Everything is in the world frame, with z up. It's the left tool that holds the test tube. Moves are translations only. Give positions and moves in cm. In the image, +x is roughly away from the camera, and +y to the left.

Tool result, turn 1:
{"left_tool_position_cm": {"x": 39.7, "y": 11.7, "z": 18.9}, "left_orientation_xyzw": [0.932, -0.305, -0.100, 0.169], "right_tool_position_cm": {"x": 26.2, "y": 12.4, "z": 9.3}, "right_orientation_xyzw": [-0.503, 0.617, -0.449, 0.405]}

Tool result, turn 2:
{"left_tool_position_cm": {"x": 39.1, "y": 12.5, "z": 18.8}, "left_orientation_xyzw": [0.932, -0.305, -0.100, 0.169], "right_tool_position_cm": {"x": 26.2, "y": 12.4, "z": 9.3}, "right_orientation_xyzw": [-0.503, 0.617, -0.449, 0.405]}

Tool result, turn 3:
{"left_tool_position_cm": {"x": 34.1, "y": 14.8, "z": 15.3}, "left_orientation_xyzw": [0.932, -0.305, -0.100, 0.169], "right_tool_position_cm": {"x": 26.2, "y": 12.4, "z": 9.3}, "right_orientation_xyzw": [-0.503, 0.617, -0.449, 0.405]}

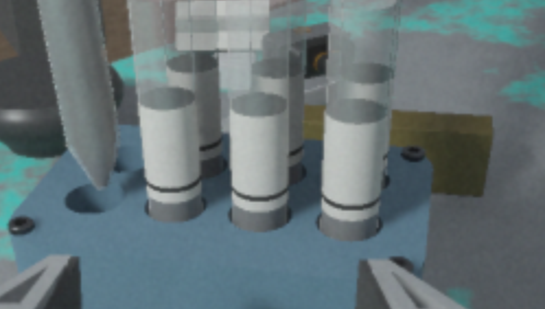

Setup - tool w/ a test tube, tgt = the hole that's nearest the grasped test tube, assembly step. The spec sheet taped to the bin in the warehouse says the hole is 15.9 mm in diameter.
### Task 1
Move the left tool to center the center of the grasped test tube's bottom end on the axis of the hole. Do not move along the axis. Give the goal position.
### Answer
{"x": 34.3, "y": 15.0, "z": 15.3}
